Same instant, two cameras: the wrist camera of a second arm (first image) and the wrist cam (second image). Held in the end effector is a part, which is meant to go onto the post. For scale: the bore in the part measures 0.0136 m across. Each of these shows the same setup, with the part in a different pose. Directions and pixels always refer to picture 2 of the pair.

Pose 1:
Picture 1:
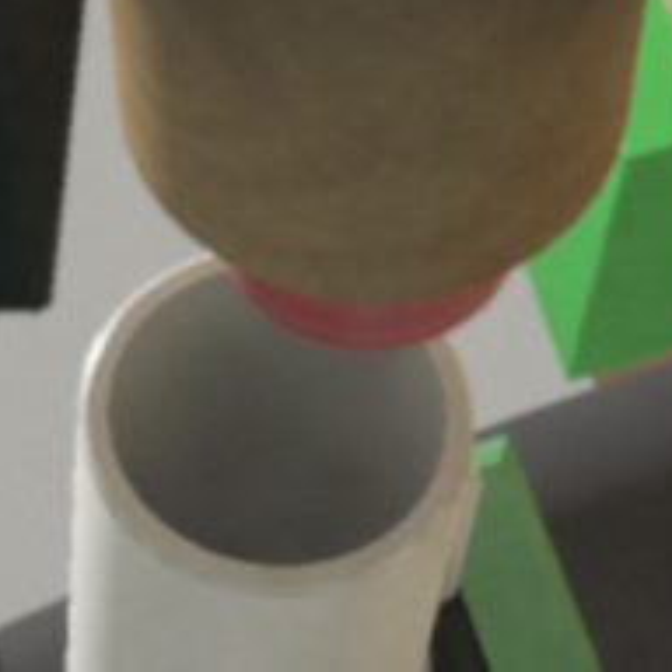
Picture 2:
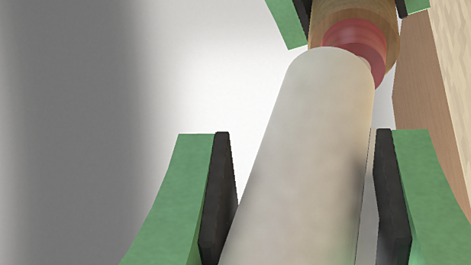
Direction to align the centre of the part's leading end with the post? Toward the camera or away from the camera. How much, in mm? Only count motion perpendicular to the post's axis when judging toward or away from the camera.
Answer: away, 2 mm
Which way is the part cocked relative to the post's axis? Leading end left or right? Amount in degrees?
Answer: right, 5 degrees
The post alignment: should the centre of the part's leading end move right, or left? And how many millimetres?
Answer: right, 4 mm
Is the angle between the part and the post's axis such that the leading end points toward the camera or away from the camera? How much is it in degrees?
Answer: away, 1 degree
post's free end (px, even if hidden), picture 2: (353, 87)

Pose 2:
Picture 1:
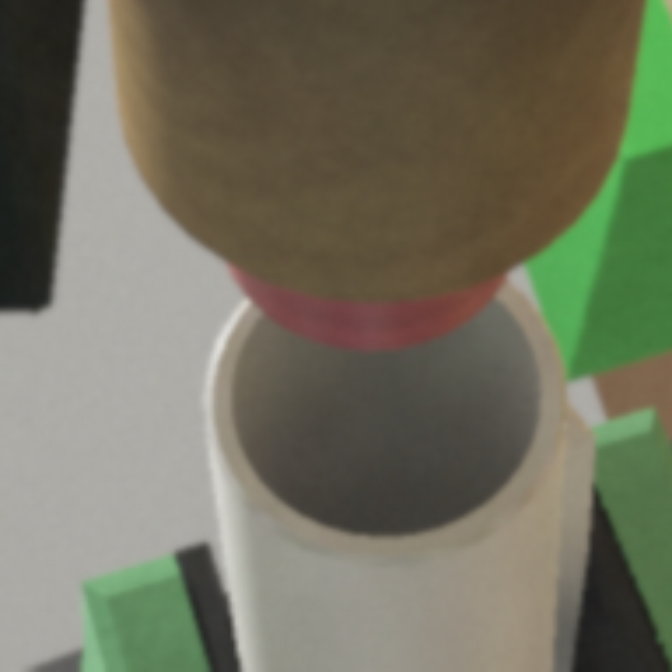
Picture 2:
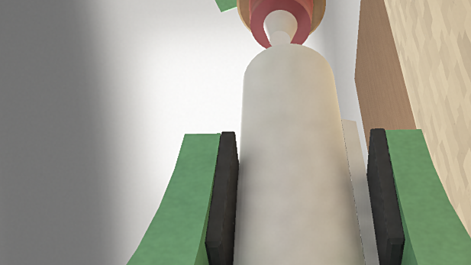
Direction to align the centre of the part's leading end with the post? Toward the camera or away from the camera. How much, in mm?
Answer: toward, 2 mm
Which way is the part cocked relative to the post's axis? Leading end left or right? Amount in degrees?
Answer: left, 2 degrees
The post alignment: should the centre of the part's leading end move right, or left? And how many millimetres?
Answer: left, 2 mm
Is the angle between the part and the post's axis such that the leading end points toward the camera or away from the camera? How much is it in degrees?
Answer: away, 1 degree
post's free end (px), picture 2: (280, 40)
